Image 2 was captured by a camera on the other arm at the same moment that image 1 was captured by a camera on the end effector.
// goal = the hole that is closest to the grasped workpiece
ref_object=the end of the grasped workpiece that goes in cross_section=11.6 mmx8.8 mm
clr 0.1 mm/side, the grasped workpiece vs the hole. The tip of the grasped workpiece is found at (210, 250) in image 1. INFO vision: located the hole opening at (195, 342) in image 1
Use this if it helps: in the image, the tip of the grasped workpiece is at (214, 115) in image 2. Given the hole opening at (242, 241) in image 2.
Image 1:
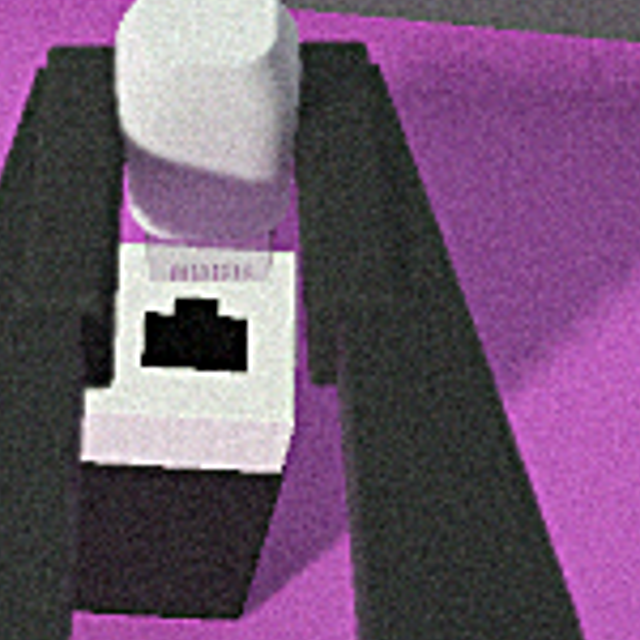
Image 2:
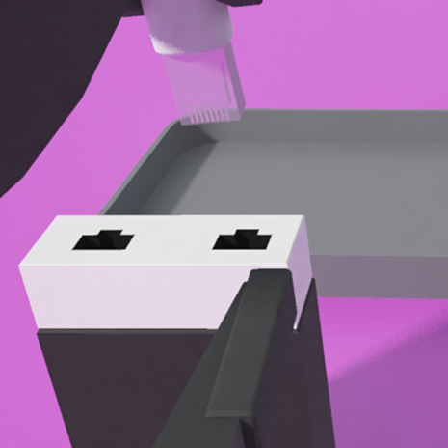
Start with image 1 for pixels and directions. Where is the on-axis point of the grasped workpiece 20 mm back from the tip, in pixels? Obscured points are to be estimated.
(209, 158)
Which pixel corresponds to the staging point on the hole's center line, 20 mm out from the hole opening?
(206, 263)
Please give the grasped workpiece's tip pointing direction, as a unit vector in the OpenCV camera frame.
[0.02, 0.48, 0.88]
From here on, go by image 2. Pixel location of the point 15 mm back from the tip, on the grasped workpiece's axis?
(195, 42)
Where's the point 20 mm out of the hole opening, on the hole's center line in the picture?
(228, 157)
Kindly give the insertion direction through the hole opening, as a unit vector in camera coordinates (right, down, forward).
[0.02, 0.84, 0.54]
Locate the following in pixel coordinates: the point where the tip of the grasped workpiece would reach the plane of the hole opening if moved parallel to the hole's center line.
(237, 251)
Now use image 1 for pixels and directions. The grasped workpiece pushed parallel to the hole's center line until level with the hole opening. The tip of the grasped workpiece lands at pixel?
(192, 375)
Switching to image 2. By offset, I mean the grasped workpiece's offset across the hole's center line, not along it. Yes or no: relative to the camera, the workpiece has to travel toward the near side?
No
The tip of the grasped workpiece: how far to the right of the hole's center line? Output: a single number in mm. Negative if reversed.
-1.3
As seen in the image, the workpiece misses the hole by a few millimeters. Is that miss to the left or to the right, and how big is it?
To the left, 1.3 mm
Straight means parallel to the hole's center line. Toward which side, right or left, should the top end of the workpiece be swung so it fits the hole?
right
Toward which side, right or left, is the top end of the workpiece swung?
left
